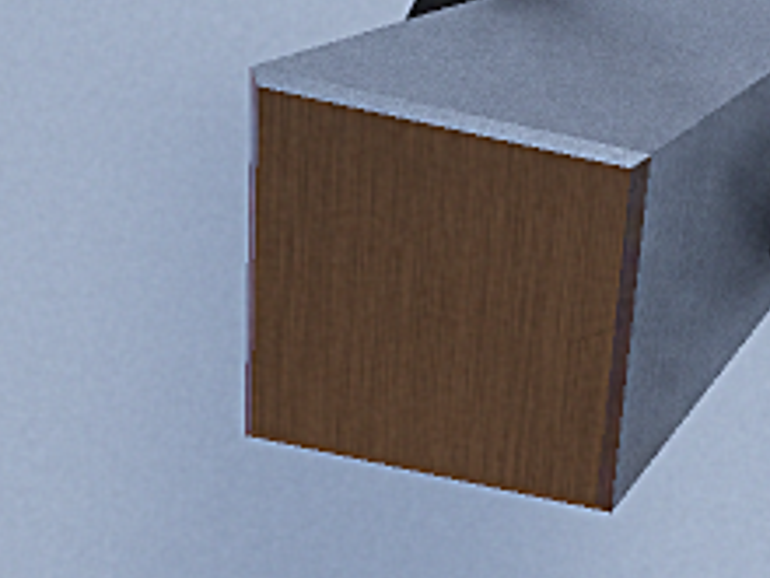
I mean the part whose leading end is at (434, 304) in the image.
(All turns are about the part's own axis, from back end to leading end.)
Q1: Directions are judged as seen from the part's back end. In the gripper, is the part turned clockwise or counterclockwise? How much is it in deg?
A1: 15 degrees clockwise
